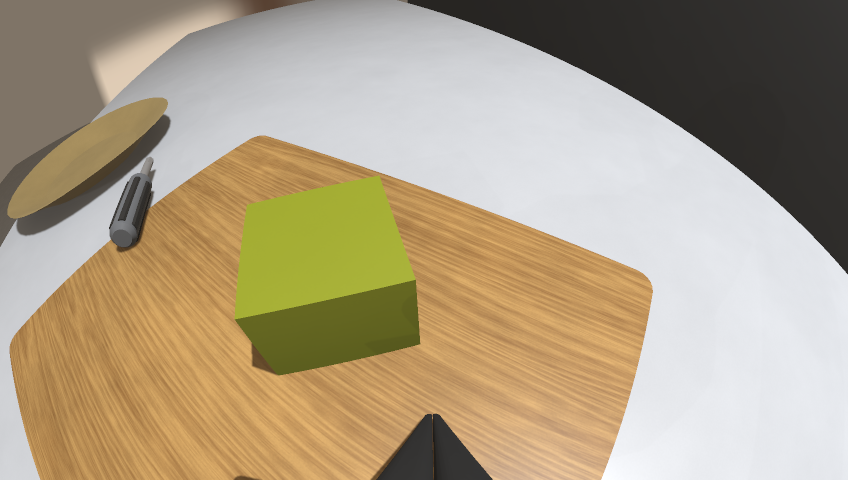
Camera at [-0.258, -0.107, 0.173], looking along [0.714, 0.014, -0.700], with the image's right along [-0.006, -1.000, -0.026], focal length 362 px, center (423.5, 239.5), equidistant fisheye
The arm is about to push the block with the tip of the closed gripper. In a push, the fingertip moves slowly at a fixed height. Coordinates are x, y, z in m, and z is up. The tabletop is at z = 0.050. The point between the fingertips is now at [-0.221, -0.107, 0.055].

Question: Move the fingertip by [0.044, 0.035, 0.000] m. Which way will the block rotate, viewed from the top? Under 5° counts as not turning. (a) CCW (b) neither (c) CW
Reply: b
